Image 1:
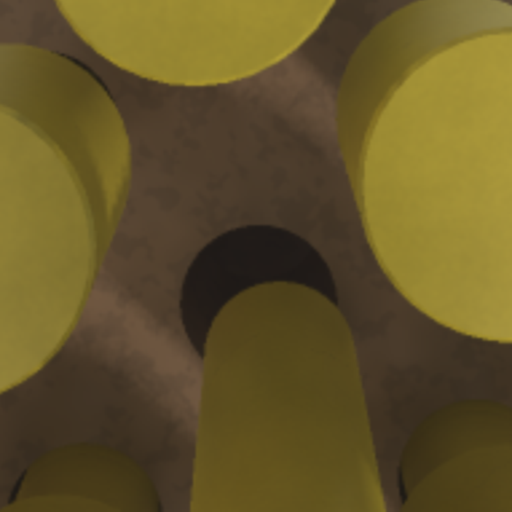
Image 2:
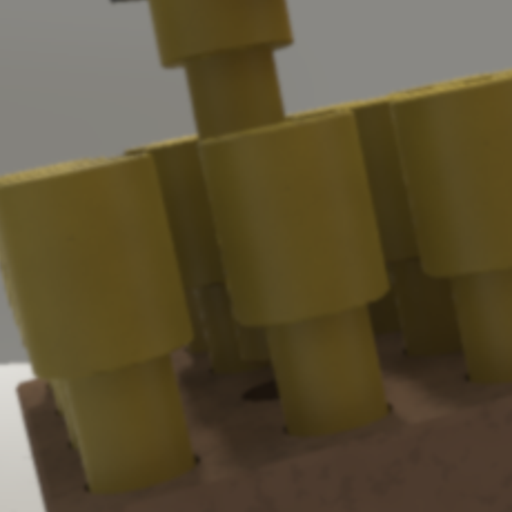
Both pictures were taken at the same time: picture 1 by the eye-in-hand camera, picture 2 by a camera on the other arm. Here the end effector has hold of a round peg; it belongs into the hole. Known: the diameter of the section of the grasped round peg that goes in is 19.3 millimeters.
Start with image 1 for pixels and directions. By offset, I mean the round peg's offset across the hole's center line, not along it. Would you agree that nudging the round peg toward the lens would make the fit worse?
No
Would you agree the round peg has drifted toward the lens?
No
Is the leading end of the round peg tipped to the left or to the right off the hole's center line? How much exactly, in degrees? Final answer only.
0°
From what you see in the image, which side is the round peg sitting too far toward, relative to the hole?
The right
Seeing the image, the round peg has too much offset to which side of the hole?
The right
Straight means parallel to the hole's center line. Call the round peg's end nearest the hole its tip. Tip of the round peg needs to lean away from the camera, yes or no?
Yes
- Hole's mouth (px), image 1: (258, 303)
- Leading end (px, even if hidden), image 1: (279, 350)
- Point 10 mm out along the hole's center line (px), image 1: (258, 329)
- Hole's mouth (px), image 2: (289, 386)
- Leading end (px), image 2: (286, 357)
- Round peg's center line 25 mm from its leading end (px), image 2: (264, 244)
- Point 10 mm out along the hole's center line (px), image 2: (279, 341)
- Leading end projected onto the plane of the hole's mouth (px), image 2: (291, 380)
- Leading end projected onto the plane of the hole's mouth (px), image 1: (278, 335)
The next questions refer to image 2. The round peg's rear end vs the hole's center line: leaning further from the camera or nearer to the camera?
Further
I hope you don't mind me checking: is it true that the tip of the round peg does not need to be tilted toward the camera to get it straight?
Yes
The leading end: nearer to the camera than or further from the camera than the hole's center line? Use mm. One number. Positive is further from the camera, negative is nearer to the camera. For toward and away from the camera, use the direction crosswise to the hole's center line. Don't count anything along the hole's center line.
5
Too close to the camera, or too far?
Too far.
